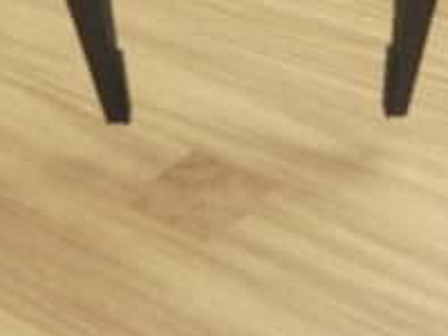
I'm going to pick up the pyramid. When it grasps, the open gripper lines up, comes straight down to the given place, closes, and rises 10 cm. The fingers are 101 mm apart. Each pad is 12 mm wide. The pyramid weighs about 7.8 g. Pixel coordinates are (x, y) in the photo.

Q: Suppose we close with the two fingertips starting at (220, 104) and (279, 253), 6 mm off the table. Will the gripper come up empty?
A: Yes.
